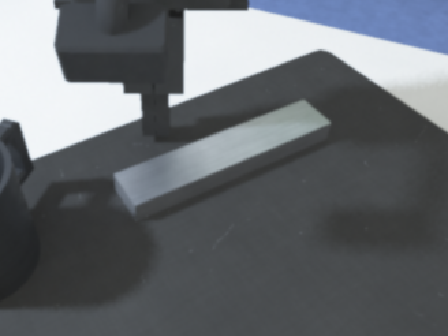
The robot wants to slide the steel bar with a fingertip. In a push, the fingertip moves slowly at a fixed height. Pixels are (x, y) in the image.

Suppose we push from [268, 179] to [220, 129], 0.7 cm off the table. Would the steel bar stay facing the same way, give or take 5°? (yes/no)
no
